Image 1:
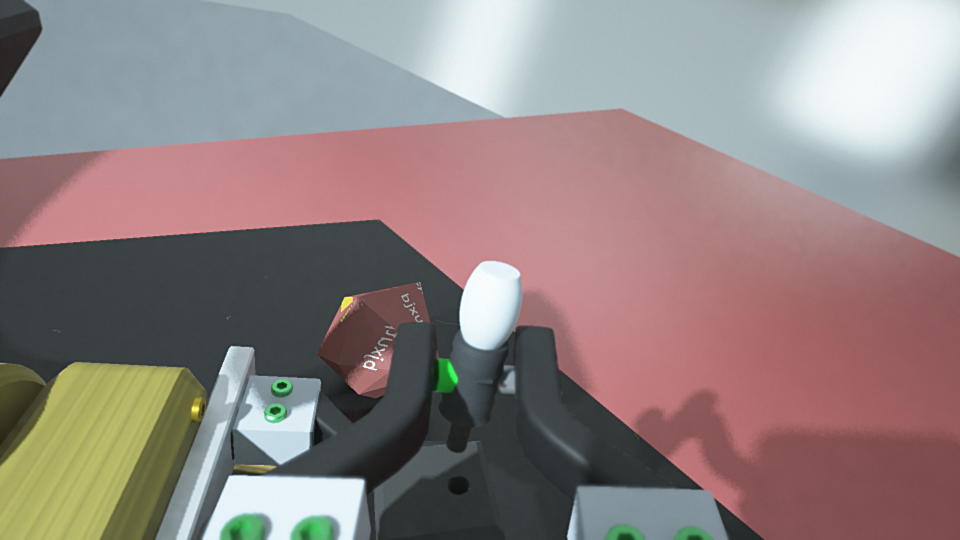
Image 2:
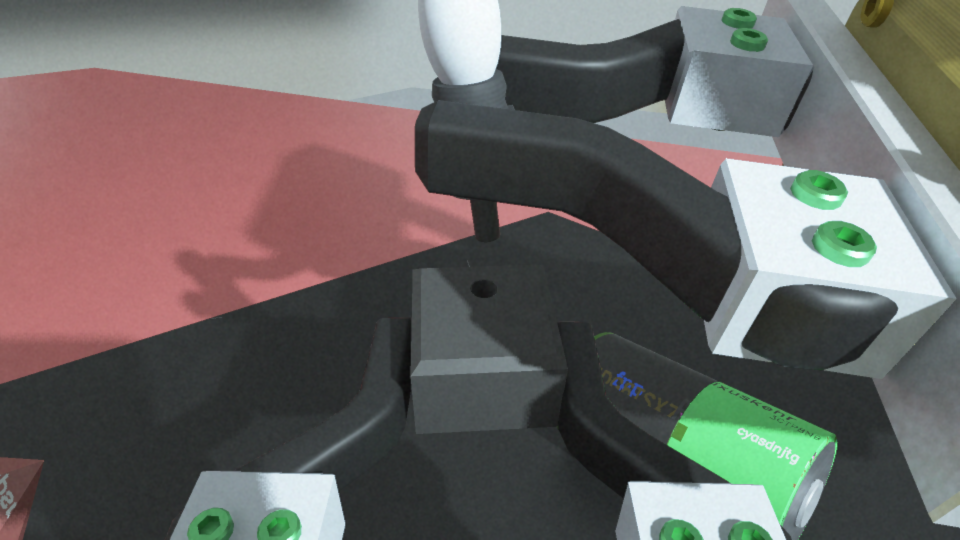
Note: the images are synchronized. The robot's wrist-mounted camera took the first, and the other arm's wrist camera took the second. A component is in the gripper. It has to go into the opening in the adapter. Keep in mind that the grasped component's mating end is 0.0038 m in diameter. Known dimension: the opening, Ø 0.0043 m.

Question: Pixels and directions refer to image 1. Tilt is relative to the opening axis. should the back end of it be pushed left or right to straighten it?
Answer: left
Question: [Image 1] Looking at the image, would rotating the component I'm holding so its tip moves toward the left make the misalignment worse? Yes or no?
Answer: Yes
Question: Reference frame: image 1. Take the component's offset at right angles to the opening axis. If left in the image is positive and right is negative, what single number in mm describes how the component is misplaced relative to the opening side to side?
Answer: +1 mm
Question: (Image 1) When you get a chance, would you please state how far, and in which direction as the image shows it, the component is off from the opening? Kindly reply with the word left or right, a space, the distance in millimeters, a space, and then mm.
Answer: left 1 mm
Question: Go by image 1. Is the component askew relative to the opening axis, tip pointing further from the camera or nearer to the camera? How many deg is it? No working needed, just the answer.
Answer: nearer, 9 deg
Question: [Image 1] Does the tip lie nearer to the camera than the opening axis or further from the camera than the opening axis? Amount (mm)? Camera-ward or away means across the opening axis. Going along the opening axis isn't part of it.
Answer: 0 mm
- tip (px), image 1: (456, 446)
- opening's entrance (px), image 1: (458, 485)
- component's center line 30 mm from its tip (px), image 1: (491, 304)
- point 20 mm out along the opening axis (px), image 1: (464, 412)
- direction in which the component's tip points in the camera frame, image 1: [-0.21, 0.90, 0.38]
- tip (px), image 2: (487, 236)
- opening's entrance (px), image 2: (484, 288)
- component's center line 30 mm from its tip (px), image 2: (459, 20)
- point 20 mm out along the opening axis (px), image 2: (487, 184)
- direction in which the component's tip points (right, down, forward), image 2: [0.12, 0.84, 0.53]
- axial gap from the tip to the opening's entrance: 12 mm
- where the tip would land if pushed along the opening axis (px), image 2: (485, 293)
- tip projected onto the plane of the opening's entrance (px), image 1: (452, 486)
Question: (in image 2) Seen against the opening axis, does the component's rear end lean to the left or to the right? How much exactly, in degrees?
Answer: left, 8 deg
